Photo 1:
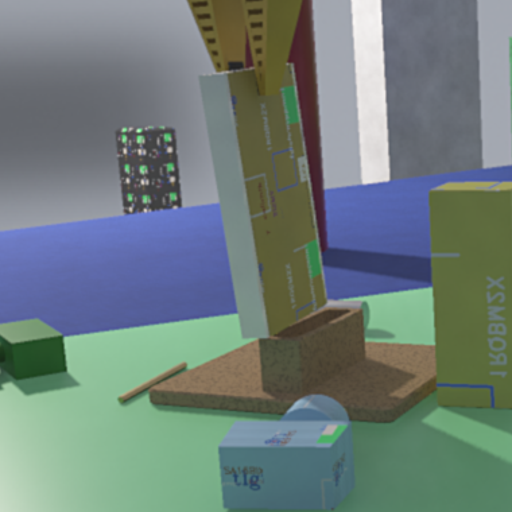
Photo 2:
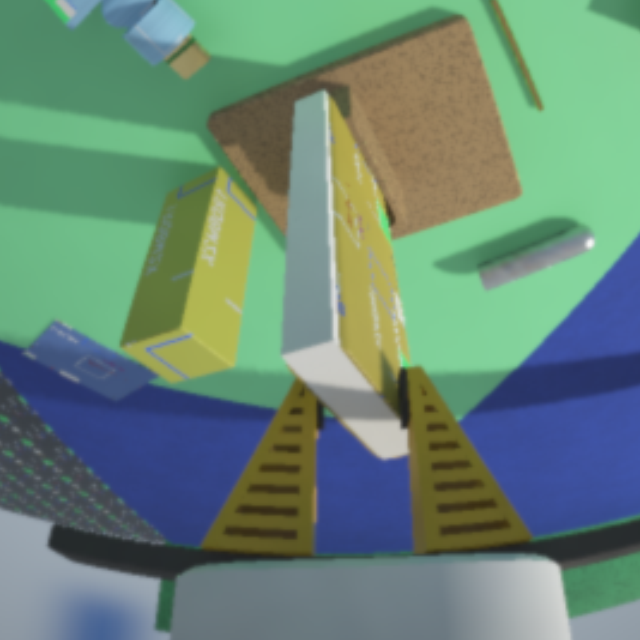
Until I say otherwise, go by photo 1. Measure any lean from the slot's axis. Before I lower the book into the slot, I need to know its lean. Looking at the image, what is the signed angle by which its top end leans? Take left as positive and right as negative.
5°
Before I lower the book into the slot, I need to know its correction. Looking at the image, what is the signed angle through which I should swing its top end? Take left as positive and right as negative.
-5°
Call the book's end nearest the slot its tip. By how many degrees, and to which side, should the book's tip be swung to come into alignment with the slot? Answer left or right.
5 degrees, left
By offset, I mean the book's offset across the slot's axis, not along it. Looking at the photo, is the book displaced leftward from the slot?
Yes
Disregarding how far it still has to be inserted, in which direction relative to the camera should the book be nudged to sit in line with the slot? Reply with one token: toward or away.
away
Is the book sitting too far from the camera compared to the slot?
No
